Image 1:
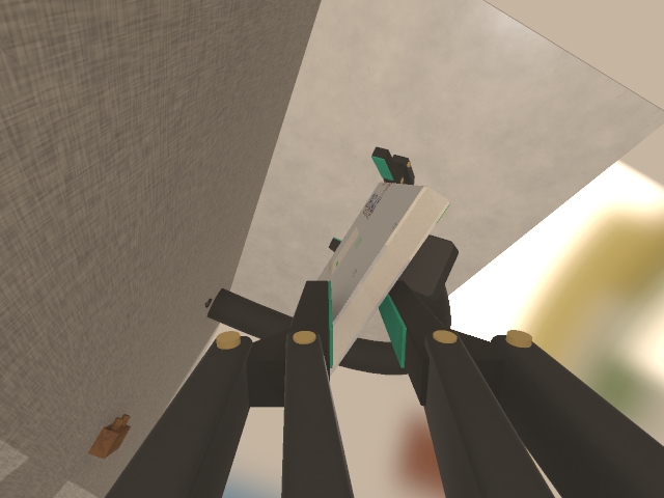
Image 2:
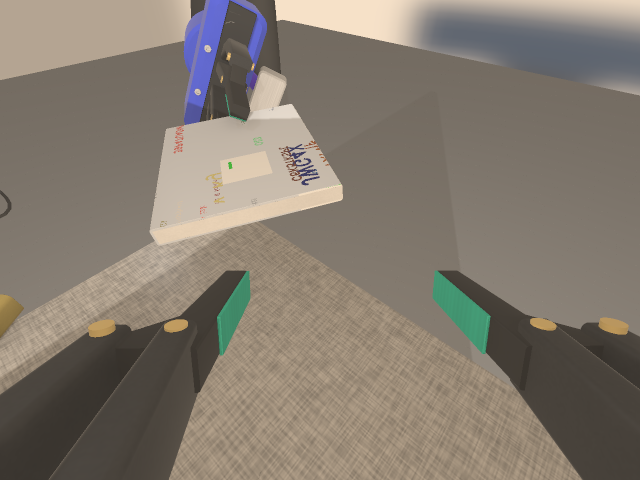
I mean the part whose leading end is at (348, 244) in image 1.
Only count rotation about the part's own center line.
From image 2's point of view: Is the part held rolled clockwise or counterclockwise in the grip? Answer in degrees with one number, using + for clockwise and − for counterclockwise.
-31

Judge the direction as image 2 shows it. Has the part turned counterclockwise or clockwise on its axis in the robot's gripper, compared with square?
counterclockwise
